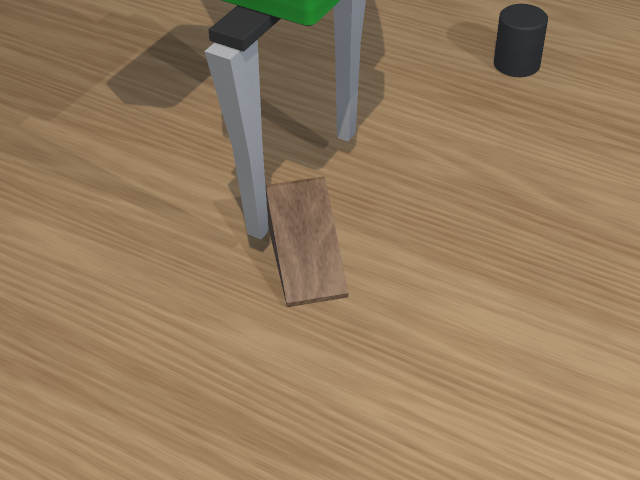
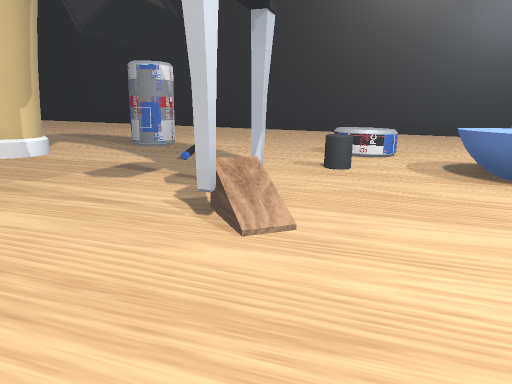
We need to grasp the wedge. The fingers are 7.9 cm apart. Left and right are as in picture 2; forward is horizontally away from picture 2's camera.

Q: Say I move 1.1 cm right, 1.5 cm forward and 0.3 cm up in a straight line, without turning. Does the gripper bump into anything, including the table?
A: Yes
